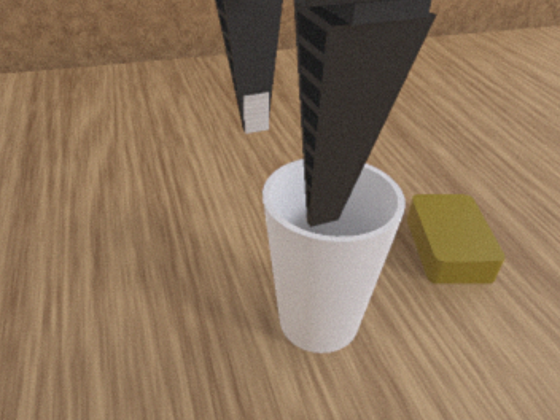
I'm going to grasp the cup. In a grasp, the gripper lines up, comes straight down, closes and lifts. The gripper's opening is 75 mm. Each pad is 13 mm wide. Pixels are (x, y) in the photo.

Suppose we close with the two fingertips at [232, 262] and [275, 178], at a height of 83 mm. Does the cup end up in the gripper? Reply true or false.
false
